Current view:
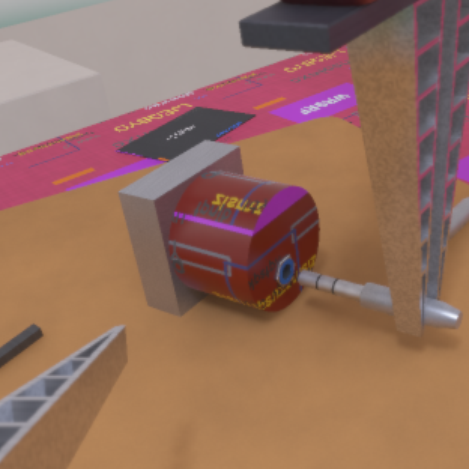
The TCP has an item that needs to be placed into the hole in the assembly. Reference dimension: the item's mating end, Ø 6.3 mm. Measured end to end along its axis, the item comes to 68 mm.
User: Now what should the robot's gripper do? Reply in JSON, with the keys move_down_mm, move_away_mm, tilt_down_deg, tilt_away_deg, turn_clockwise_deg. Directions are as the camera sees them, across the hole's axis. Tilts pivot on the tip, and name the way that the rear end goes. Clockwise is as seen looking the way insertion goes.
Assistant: {"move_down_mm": -0.6, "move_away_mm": -0.1, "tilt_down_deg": 0, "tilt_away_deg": 0, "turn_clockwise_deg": 0}
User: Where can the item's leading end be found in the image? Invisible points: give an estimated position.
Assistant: [300, 277]
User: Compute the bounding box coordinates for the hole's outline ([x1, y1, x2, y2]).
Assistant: [282, 263, 291, 279]
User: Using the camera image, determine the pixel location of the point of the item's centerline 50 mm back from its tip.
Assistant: [413, 307]
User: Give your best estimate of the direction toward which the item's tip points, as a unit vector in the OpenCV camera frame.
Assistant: [-0.83, -0.26, 0.50]
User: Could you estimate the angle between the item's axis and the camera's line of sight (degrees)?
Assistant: 60°
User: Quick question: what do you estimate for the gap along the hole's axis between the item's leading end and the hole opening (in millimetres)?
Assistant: 7 mm
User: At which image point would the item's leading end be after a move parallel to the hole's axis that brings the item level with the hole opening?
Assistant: [286, 273]
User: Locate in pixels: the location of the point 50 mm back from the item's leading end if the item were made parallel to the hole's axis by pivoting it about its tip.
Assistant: [413, 307]
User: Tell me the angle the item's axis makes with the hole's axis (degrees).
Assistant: 0°
